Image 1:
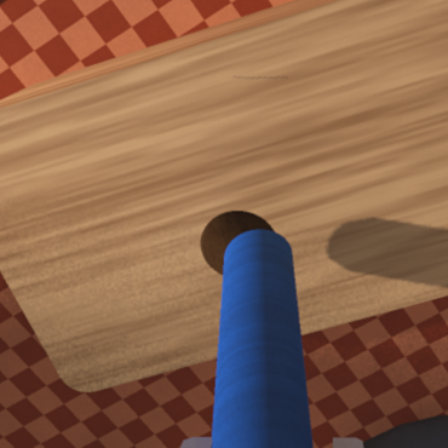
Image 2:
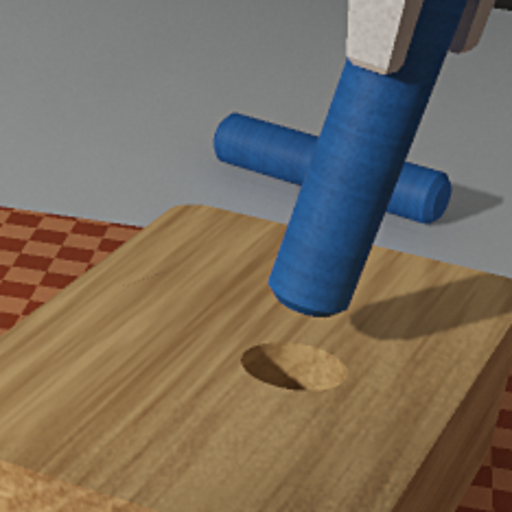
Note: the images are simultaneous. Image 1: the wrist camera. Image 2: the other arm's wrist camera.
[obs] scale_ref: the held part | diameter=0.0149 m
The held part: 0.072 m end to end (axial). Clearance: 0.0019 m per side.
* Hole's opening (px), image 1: (239, 245)
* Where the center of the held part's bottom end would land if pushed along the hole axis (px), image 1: (263, 231)
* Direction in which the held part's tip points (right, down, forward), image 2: [-0.24, 0.83, 0.51]
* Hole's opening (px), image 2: (294, 365)
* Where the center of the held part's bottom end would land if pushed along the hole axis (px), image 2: (296, 348)
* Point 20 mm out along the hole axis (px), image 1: (222, 298)

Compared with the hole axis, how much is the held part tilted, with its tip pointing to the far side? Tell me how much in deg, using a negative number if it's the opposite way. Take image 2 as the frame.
-3

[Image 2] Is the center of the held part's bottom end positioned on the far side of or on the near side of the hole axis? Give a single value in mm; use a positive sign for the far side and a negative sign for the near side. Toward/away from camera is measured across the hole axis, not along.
7.1

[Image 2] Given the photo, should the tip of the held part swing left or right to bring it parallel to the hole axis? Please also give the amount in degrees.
10 deg right

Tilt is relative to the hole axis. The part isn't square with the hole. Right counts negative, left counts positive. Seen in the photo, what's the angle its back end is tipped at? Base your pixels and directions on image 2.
-10°
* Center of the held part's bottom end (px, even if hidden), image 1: (258, 251)
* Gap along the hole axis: 8.9 mm
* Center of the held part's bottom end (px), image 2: (304, 303)
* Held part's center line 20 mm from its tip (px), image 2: (343, 197)
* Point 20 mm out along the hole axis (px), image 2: (312, 260)

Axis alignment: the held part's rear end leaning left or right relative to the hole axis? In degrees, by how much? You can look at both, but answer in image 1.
10 deg right

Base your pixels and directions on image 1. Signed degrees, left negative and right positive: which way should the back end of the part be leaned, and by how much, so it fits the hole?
-10°
